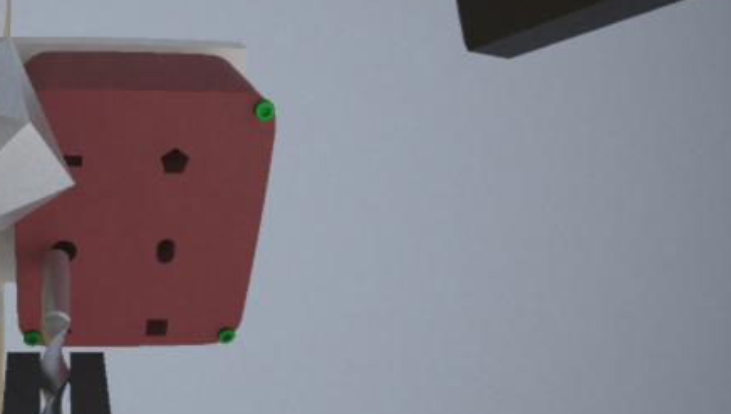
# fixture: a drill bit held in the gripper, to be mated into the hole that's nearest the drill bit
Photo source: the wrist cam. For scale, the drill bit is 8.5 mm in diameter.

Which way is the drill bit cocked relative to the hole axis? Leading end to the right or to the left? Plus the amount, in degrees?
right, 1°
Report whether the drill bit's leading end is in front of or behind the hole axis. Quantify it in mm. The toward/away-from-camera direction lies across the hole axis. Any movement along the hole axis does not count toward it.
behind, 1 mm
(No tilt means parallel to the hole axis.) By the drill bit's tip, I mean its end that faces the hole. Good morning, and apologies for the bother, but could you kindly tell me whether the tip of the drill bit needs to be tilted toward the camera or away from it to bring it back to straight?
Away
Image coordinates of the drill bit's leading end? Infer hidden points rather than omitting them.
[56, 258]
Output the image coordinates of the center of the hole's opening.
[63, 251]
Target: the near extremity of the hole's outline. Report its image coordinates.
[63, 240]
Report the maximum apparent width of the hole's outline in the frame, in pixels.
26 px
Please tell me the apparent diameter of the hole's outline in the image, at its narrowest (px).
22 px
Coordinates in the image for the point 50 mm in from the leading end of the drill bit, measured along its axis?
[55, 365]
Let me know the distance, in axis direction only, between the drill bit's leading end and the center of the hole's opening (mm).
2 mm
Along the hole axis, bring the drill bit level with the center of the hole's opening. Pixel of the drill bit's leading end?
[56, 254]
